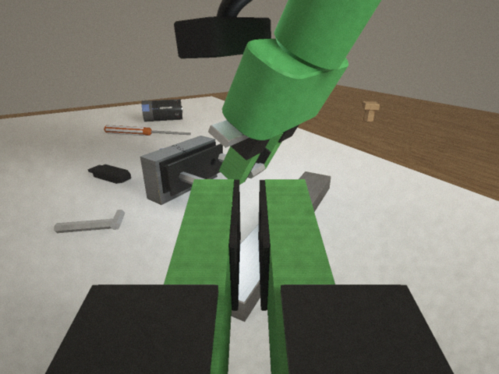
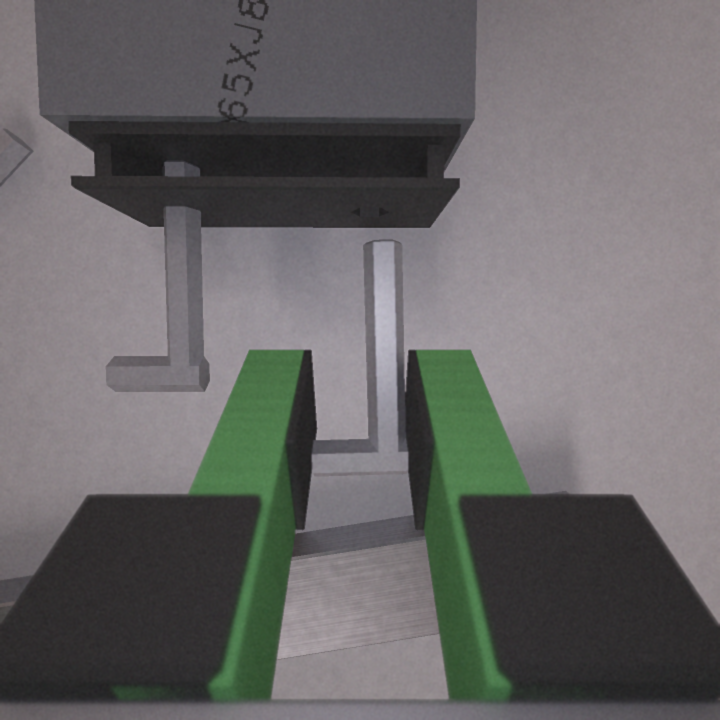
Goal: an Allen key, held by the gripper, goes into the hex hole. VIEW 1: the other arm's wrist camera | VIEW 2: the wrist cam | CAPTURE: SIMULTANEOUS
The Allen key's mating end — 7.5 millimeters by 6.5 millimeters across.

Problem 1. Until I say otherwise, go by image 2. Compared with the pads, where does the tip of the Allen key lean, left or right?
left
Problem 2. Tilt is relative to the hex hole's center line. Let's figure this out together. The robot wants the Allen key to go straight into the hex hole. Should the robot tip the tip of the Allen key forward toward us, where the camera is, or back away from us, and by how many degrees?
Back away from us, 2 degrees.
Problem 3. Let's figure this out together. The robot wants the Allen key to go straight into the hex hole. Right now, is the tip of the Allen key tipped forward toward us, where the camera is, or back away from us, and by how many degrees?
Forward toward us, 2 degrees.
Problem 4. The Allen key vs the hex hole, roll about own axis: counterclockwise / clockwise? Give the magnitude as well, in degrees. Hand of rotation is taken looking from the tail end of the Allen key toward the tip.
1° counterclockwise
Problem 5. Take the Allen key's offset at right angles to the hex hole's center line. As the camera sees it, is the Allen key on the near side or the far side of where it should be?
the near side
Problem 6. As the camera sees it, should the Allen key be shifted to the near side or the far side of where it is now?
the far side
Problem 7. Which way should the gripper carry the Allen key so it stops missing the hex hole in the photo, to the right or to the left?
It should carry it to the left.
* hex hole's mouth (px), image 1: (213,162)
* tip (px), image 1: (220,157)
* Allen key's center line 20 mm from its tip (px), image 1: (238,162)
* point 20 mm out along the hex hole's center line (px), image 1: (230,167)
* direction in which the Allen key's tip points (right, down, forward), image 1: [-0.82, -0.28, 0.49]
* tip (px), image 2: (382,242)
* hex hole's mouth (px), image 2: (370,212)
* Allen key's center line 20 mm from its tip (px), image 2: (385,346)
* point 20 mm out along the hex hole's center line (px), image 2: (369,311)
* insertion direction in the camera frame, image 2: [0.00, -1.00, -0.06]
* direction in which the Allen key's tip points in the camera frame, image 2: [-0.03, -1.00, -0.09]
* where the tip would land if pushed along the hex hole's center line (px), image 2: (382,203)
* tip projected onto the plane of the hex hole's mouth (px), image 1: (214,155)
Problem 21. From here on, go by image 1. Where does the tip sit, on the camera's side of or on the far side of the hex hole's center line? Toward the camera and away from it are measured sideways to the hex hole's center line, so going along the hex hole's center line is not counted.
camera's side
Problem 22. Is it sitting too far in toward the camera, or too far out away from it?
Too far in toward the camera
